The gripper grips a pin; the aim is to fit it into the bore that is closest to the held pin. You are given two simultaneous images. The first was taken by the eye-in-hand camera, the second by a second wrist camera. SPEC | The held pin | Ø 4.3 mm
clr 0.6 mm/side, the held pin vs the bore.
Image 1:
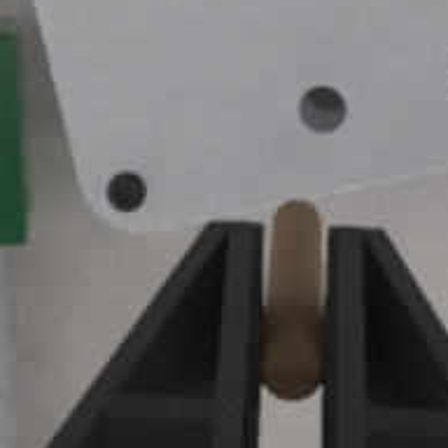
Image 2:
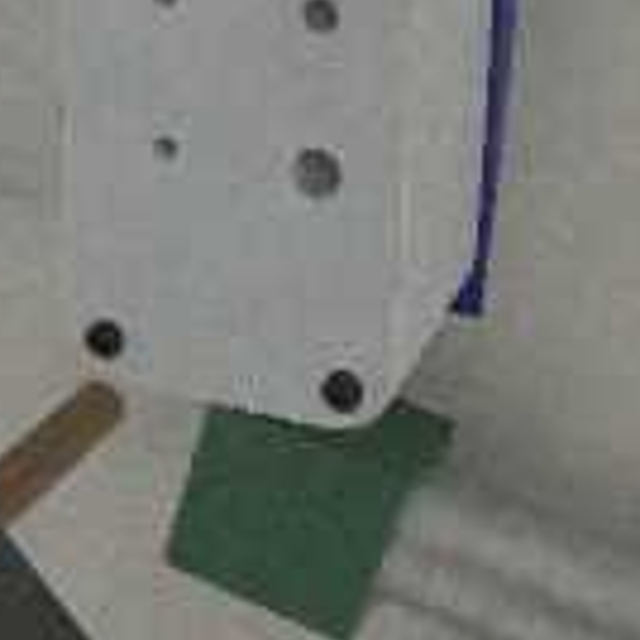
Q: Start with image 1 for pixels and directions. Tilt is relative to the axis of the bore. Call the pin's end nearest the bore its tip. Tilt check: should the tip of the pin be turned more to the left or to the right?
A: right
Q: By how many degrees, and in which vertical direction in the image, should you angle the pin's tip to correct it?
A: 2° up
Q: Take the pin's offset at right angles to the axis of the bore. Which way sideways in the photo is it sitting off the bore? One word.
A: right
